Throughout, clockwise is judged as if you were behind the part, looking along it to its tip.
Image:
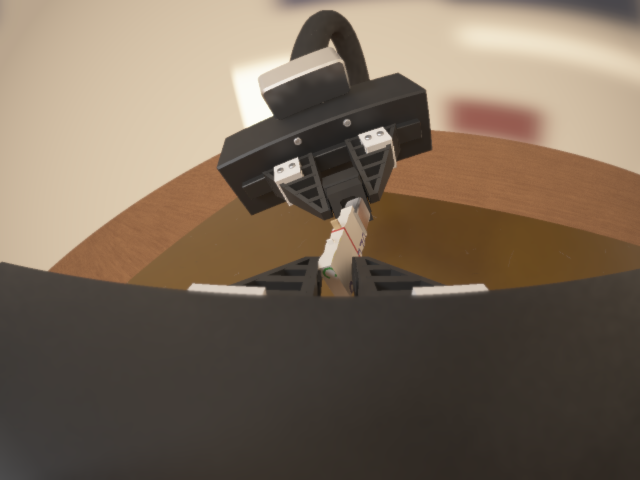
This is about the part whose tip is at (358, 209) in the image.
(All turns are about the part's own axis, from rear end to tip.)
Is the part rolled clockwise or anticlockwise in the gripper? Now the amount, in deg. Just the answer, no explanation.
anticlockwise, 28°
